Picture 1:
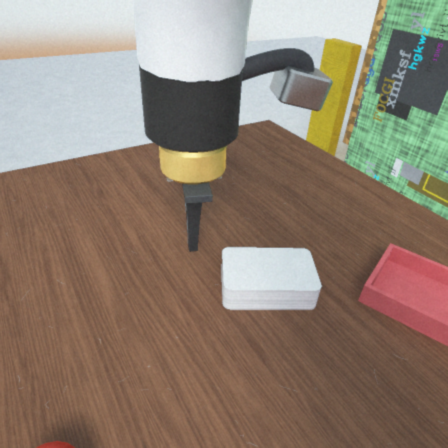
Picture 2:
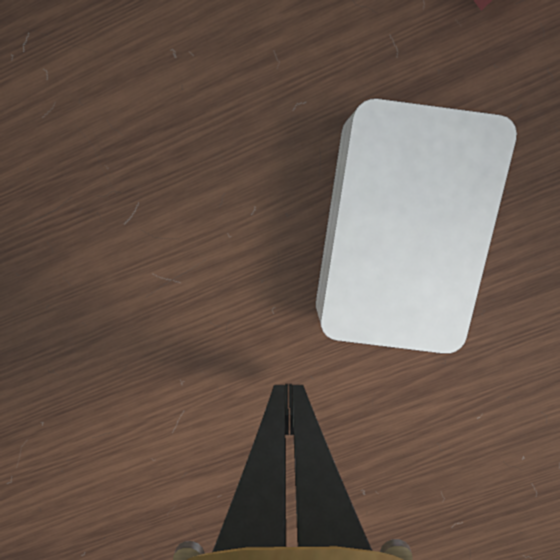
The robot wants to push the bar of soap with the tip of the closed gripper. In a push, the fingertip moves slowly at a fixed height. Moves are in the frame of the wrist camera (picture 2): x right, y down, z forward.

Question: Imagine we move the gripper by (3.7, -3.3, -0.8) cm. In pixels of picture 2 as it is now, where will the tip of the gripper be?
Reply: (388, 312)

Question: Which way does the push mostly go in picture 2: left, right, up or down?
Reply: right

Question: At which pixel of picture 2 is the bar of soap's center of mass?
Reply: (402, 232)

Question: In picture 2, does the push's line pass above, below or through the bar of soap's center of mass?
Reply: Below it

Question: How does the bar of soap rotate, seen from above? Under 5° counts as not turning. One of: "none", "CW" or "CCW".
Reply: CCW

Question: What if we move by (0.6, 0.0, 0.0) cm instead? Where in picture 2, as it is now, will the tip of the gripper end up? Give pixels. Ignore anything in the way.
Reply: (303, 392)

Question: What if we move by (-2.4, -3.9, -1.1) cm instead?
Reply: (225, 294)

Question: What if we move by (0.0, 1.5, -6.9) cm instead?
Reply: (296, 559)

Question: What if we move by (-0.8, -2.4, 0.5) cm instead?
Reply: (269, 329)
